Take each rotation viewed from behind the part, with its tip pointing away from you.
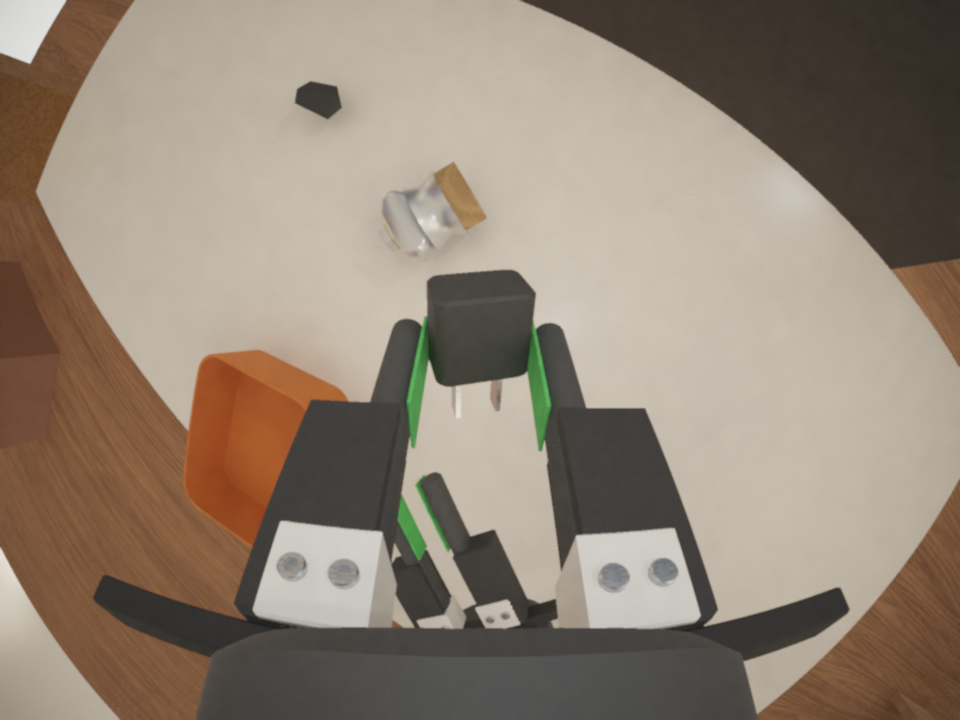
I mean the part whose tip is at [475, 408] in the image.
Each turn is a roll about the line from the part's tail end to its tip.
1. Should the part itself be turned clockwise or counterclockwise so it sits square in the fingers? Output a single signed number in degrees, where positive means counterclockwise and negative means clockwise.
-15
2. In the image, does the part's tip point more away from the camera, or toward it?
Away
